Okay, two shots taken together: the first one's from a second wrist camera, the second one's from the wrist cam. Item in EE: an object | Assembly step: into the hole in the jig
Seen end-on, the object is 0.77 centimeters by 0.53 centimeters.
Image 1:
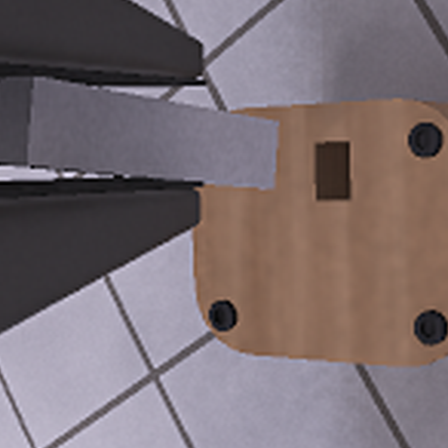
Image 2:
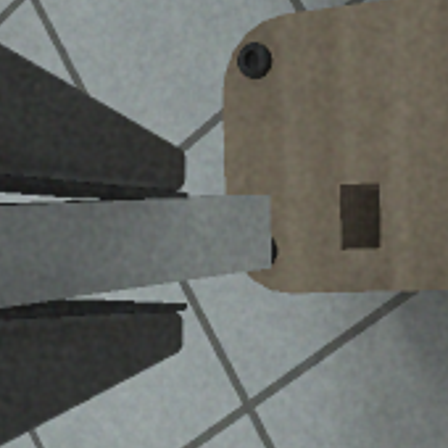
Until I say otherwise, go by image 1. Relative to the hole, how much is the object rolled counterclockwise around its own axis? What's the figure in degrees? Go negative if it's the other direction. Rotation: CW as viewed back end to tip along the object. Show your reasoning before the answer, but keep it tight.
Across its tip, its midline runs from (255, 187) to (259, 121)
Matched to the hole, that would run from (257, 187) to (258, 121)
So it's rolled about 3° clockwise
Answer: -3
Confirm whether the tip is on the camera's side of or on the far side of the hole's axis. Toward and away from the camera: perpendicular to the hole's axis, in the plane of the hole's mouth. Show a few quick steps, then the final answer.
Image 1: tip at (257, 154), hole at (332, 171)
Image 2: tip at (249, 231), hole at (360, 216)
Let g be the gap along the axis, d the offset away from image 1's camera, and s the offset downward in image 1
s ≈ -2.3 mm
In image 1 it looks 8.6 mm out along the axis: 0.52 g + 0.86 d + 0.01 s = 8.6
In image 2 it looks 11.5 mm out along the axis: 0.49 g - 0.86 d + 0.1 s = 11.5
Solving: g = 20.2 mm, d = -2.2 mm
Answer: camera's side
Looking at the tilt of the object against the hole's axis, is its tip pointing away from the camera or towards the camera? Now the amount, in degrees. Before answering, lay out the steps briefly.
Tip at (257, 154)
30 mm back along its center line: (73, 129)
If it were straight, that would be at (72, 156)
The difference has a component of 0.4 px towards the camera
At about 7.45 px/mm, that's 0.4 / 7.45 = 0.1 mm
Its back end leans asin(0.1 / 30) = 0° that way
Answer: 0 deg
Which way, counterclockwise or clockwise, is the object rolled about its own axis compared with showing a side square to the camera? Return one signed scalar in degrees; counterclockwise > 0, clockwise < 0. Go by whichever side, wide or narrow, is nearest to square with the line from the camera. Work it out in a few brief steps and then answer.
Across its tip, its midline runs from (255, 187) to (259, 121)
Square to the camera, that would run from (253, 187) to (262, 121)
So it's rolled about 5° counterclockwise
Answer: 5
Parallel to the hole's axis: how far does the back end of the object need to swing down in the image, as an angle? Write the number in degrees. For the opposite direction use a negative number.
5
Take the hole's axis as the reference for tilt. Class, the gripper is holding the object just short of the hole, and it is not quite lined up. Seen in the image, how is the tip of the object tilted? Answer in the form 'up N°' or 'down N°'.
down 5°
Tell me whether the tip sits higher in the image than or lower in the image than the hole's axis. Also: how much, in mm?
higher, 2.3 mm
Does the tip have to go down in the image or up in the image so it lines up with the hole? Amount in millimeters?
down, 2.3 mm
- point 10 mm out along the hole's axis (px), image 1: (291, 173)
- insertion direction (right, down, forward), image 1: [0.40, -0.02, 0.92]
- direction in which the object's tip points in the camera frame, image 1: [0.40, 0.07, 0.91]
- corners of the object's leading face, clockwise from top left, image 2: (227, 194), (269, 194), (271, 267), (230, 266)
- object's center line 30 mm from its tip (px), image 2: (35, 250)
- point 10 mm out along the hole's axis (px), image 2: (316, 212)
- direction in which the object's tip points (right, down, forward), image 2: [0.40, -0.10, 0.91]
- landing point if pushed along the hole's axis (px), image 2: (345, 236)
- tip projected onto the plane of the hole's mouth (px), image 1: (345, 153)
